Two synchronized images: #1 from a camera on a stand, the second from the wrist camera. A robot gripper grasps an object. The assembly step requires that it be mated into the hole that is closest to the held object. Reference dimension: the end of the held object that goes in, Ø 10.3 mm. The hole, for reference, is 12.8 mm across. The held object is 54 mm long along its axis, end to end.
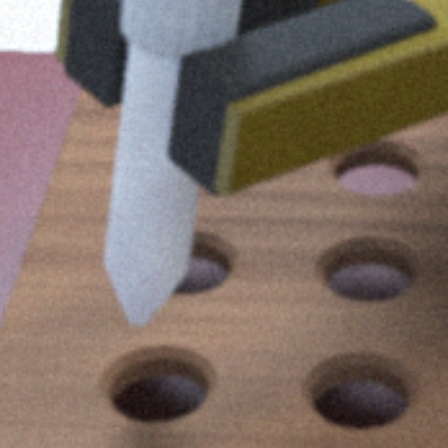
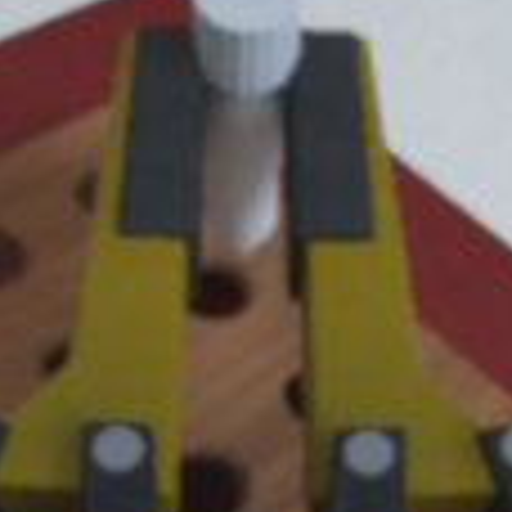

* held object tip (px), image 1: (138, 319)
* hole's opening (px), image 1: (158, 383)
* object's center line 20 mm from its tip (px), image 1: (155, 194)
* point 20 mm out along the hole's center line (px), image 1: (150, 257)
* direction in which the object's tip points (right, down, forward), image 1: [-0.21, 0.81, 0.55]
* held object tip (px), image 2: (239, 251)
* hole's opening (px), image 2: (212, 284)
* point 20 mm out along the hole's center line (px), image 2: (231, 203)
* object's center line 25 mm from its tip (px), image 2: (243, 150)
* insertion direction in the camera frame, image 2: [-0.14, 0.79, 0.60]
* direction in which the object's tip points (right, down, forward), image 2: [0.00, 0.74, 0.67]
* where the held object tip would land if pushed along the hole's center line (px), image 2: (231, 285)
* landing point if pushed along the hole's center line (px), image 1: (142, 372)
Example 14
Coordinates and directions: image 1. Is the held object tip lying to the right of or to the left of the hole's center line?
left
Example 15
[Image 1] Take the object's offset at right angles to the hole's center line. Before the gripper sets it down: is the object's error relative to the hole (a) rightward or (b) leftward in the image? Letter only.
b
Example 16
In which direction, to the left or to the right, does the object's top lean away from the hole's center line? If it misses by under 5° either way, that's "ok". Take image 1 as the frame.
right
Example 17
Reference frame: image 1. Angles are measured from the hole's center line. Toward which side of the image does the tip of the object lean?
Left
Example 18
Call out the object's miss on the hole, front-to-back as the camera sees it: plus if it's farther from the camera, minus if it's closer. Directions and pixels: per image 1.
+2.4 mm
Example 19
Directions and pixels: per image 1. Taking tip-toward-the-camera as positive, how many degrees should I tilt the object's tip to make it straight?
3.3 degrees
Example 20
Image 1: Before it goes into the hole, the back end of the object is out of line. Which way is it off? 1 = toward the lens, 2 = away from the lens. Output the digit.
1
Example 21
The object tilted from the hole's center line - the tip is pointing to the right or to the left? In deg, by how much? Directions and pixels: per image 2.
6.8° right
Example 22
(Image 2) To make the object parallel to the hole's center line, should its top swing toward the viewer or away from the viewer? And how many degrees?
6.5° away
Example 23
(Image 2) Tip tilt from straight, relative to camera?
6.5° away from the camera.
